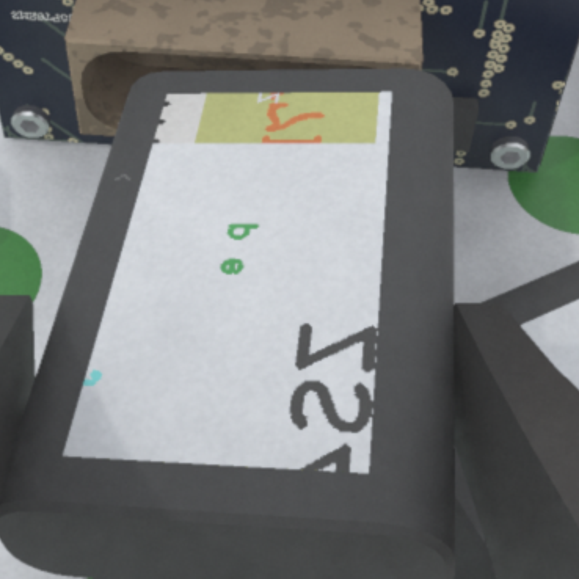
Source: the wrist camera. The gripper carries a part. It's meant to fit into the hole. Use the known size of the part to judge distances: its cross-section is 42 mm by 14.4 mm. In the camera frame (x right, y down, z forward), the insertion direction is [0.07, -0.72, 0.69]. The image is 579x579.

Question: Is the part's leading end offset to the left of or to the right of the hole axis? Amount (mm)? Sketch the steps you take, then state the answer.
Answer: Leading end at (288, 108), hole at (242, 100)
Gap along the axis ≈ 3.2 mm
Pushed straight in, it lands at (289, 91)
Its miss has a component of 46.5 px to the right
Scale that way ≈ 7.55 px/mm
Offset = 46.5 / 7.55 = 6.2 mm
So: right, 6.2 mm
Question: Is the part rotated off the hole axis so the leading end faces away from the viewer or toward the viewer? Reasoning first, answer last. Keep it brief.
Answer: If it were straight, the part would be seen about 46° from end-on
It's seen about 43° from end-on
Its back end leans 46 - 43 = 3° toward the viewer, so its leading end points away from the viewer
So: away
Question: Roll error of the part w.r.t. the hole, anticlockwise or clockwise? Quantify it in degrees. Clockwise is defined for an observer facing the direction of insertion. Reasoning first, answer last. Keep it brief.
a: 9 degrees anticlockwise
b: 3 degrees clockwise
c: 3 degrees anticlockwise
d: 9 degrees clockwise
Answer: Across its leading end, its midline runs from (137, 109) to (448, 107)
Matched to the hole, that would run from (134, 92) to (446, 125)
So it's rolled about 9° anticlockwise
So: a
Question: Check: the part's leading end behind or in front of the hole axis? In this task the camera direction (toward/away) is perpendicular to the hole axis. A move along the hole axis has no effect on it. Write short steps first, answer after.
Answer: Leading end at (288, 108), hole at (242, 100)
Gap along the axis ≈ 3.2 mm
Pushed straight in, it lands at (289, 91)
Its miss has a component of 13.9 px toward the viewer
Scale that way ≈ 5.3 px/mm
Offset = 13.9 / 5.3 = 2.6 mm
So: in front
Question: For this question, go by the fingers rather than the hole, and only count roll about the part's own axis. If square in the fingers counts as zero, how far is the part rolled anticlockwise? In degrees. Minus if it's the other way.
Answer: 9
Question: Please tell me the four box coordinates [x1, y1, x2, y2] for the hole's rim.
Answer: [81, 51, 404, 146]
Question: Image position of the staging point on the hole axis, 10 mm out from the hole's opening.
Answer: (235, 157)
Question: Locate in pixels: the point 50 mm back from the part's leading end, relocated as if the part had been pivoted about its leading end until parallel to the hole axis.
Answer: (260, 479)
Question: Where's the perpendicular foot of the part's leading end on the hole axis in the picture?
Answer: (240, 118)
